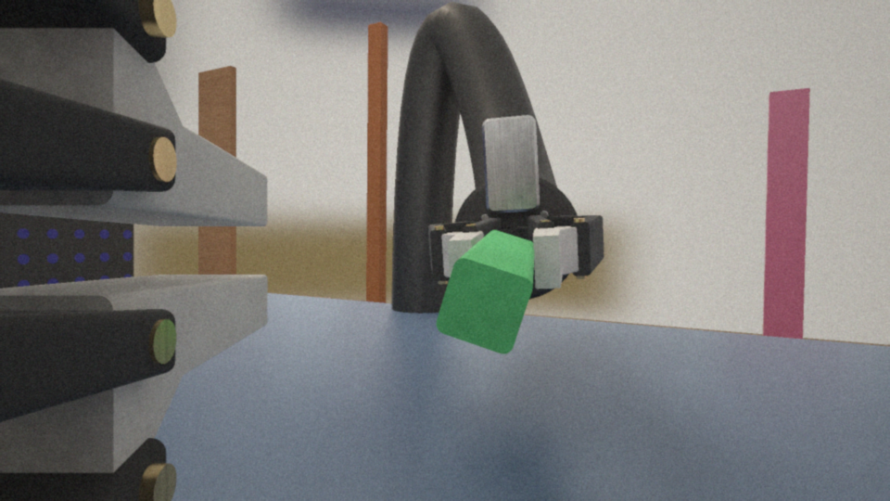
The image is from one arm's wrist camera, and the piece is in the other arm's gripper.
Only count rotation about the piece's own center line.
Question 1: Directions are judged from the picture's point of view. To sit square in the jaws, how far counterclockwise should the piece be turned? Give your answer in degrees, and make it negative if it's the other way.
21
